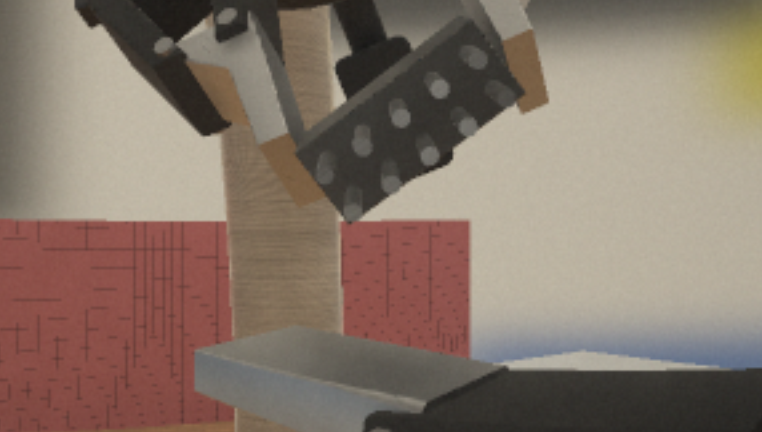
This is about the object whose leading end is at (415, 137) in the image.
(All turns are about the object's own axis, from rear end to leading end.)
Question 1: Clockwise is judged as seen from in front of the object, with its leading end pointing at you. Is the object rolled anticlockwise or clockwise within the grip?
Anticlockwise
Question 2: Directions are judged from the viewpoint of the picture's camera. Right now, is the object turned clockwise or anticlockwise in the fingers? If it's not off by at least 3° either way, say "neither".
Anticlockwise
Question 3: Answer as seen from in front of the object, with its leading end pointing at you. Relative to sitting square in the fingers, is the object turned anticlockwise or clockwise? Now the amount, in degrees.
Anticlockwise, 14°
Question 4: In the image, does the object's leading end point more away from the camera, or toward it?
Toward
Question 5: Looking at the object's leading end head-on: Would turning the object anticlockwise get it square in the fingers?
No
